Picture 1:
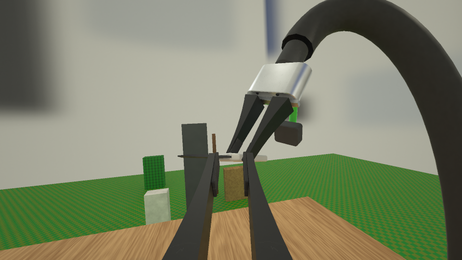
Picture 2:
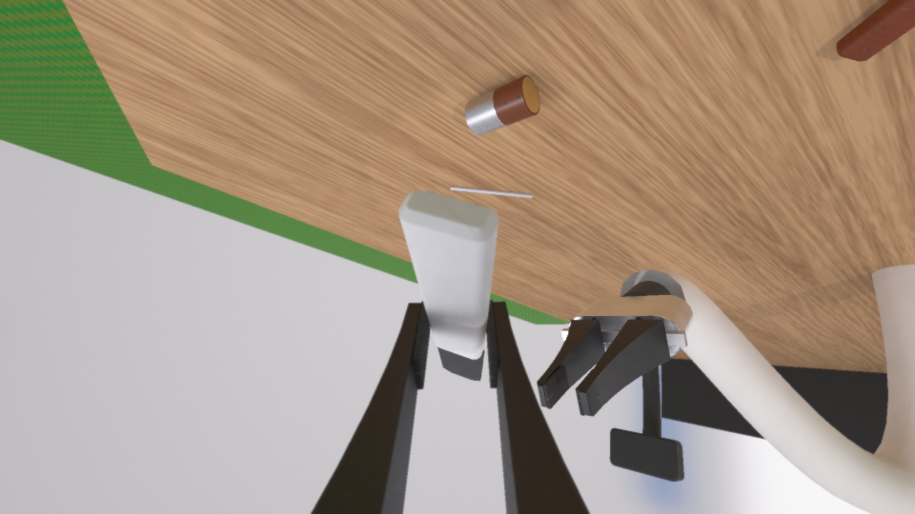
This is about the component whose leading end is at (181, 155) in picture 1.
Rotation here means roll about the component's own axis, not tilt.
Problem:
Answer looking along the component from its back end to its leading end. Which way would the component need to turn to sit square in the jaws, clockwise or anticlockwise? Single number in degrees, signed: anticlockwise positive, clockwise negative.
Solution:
20

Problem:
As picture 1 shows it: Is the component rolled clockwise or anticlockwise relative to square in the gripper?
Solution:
anticlockwise
